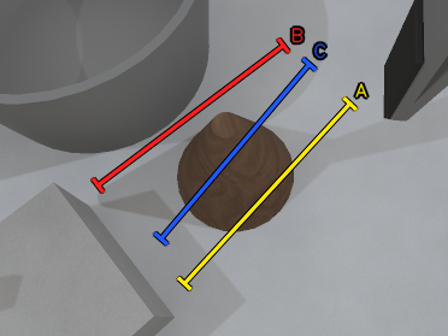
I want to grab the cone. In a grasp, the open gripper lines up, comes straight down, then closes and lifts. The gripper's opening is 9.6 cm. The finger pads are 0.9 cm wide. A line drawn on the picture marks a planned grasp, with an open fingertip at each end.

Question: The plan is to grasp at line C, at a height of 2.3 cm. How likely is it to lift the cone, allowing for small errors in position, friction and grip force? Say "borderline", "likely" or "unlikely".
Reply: likely
